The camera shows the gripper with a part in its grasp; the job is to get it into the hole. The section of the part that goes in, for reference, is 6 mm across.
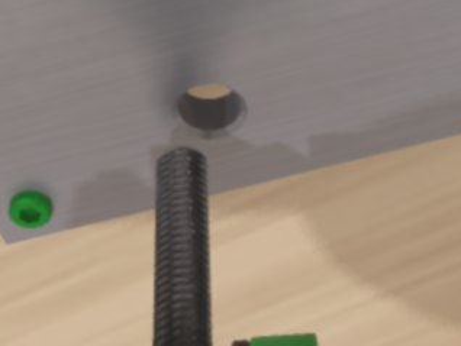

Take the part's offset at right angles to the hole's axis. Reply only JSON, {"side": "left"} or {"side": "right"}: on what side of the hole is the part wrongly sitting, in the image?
{"side": "left"}
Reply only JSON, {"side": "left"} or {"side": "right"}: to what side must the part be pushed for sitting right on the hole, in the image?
{"side": "right"}
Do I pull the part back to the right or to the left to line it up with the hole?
right
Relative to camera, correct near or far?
Near
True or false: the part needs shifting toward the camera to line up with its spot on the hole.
True
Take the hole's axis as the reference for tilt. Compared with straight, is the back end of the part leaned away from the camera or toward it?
Away from the camera
